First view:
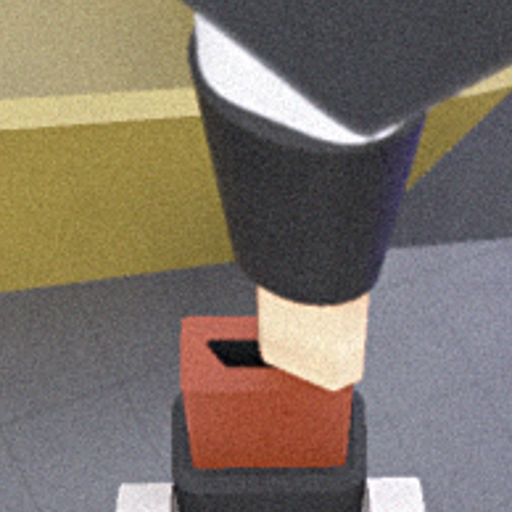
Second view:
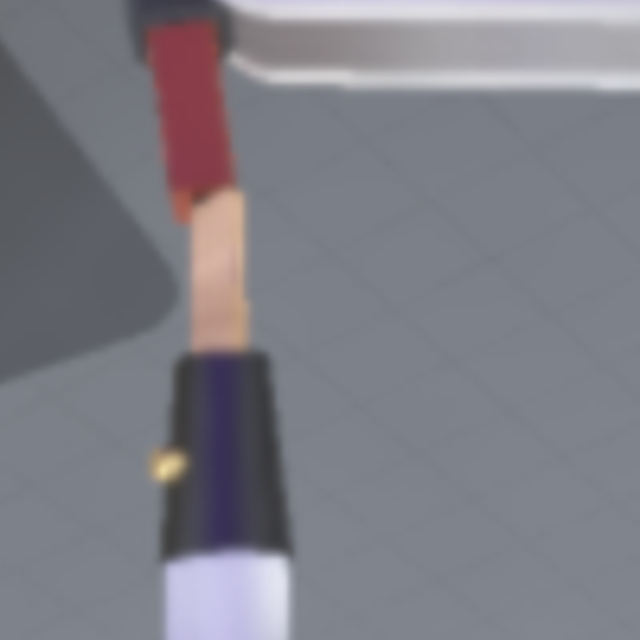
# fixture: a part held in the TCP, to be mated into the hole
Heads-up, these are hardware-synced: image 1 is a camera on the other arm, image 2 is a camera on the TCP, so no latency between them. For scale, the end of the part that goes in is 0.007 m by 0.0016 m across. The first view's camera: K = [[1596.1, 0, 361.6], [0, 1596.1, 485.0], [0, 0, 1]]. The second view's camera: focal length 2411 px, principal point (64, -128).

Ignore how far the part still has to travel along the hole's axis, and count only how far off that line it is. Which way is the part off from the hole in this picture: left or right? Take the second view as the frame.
right
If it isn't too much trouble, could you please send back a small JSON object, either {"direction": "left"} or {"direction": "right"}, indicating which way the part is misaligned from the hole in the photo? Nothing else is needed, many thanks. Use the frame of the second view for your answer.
{"direction": "right"}
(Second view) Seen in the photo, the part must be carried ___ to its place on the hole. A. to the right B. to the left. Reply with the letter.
B
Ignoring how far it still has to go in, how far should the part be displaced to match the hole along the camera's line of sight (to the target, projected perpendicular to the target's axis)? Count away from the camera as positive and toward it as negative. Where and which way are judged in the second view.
+2.2 mm
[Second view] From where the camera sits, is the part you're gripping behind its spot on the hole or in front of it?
In front
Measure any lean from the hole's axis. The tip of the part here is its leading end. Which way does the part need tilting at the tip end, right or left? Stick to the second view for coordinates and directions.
Left
